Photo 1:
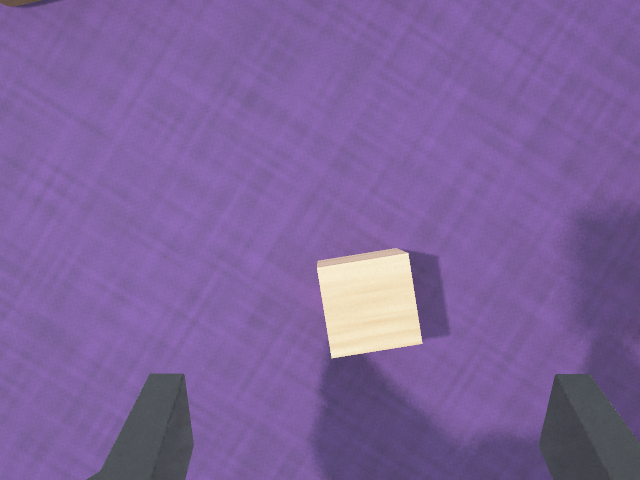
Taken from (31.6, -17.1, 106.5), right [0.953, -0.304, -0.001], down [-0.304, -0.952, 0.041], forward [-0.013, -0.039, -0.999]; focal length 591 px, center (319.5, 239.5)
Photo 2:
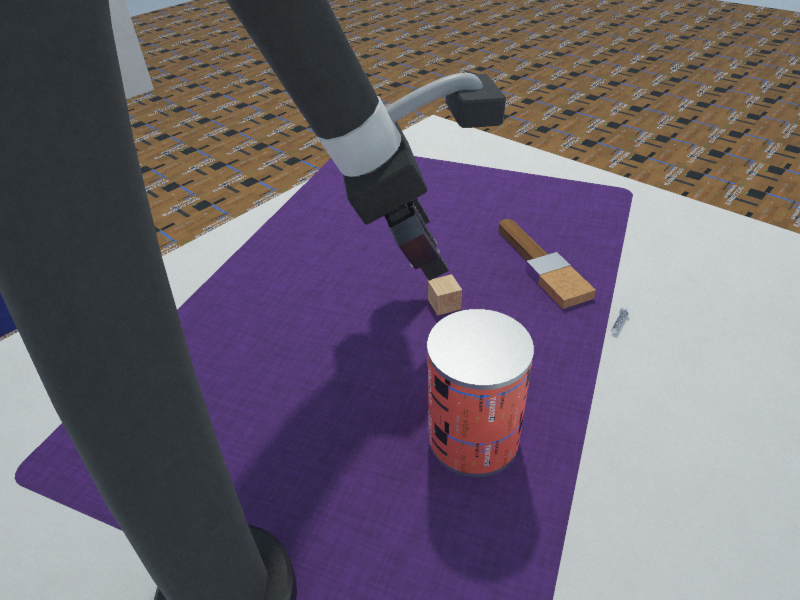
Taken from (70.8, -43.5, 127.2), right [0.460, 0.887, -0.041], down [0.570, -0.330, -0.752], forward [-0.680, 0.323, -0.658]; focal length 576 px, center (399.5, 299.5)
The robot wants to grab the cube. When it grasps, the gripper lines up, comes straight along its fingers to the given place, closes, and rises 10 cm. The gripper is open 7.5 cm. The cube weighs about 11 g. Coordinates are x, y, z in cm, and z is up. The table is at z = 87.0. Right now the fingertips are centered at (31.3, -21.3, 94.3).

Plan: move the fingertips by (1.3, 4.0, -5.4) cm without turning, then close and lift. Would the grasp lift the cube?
No

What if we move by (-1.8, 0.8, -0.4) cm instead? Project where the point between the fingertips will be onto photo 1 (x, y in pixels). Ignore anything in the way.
(275, 395)

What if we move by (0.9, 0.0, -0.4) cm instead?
(404, 393)

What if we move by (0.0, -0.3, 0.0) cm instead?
(372, 425)

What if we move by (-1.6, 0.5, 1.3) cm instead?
(285, 434)

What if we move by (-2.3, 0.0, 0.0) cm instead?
(264, 444)

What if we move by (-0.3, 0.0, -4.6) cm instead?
(343, 362)

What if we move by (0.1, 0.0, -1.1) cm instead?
(369, 394)

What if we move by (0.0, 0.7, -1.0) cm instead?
(353, 368)
